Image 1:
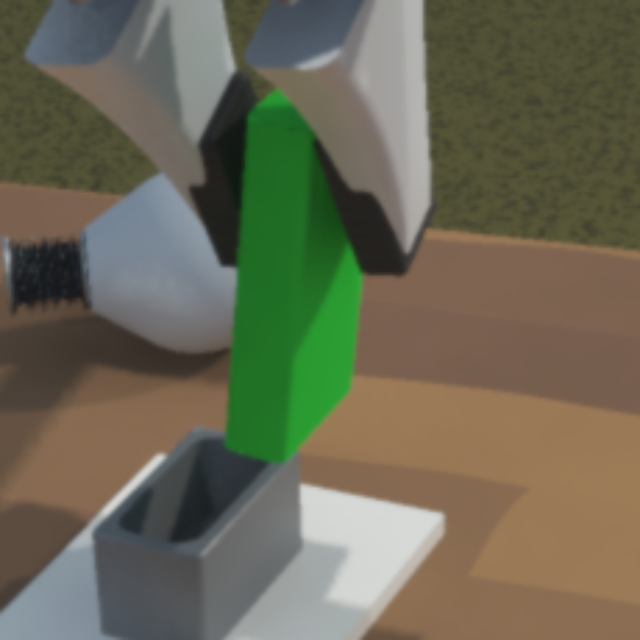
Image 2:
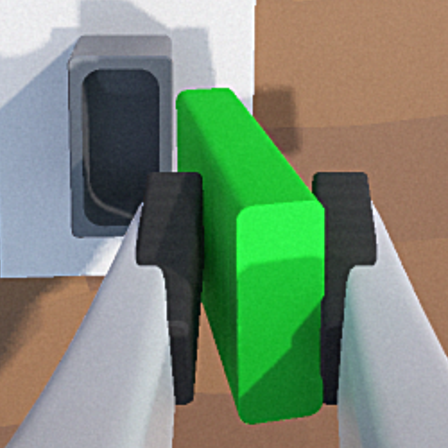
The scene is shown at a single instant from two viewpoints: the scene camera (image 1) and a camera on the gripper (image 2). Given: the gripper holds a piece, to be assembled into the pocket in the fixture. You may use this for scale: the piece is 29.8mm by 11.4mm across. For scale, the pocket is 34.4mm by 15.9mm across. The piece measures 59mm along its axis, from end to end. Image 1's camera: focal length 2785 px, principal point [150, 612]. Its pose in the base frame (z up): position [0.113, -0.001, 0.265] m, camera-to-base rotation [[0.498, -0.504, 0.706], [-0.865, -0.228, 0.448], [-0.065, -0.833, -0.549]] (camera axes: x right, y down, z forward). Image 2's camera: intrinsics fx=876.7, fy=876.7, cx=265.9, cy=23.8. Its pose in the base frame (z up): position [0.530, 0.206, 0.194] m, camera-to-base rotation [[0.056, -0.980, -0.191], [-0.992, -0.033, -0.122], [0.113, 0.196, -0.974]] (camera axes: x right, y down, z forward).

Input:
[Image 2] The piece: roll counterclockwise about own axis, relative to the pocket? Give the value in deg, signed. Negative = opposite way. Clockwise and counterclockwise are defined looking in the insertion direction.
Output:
+1
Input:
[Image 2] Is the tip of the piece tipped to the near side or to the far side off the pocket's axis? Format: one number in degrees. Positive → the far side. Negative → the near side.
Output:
+1
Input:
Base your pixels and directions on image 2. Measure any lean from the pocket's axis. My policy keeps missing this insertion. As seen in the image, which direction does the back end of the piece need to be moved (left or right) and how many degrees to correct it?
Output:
Left, 6 degrees
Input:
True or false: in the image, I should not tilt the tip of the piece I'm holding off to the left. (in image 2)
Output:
True
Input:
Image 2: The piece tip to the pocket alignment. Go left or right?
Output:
Left
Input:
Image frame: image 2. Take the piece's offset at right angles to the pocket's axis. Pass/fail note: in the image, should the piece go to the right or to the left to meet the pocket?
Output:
To the left
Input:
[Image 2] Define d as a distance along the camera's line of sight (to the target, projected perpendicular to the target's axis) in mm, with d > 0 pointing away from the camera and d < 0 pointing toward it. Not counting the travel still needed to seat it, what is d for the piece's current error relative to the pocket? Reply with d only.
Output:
-2.6
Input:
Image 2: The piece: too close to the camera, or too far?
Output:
Too close
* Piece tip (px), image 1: [288, 416]
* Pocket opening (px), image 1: [197, 488]
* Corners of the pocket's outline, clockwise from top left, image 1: [201, 434], [281, 450], [192, 546], [109, 528]
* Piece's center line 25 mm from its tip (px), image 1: [300, 284]
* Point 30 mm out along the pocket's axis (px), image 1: [187, 334]
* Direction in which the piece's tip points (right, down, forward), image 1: [-0.05, 0.82, 0.58]
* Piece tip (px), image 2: [206, 163]
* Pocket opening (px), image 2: [121, 148]
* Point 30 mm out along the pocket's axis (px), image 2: [112, 206]
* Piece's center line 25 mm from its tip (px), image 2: [231, 212]
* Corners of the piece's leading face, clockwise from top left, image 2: [175, 90], [235, 86], [236, 234], [179, 239]
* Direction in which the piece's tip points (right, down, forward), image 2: [-0.22, -0.17, 0.96]
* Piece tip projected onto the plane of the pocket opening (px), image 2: [203, 136]
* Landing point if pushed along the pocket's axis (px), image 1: [292, 500]
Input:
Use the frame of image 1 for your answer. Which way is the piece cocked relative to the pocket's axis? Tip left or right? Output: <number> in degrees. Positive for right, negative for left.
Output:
-6
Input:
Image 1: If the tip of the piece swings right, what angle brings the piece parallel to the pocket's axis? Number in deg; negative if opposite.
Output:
+6
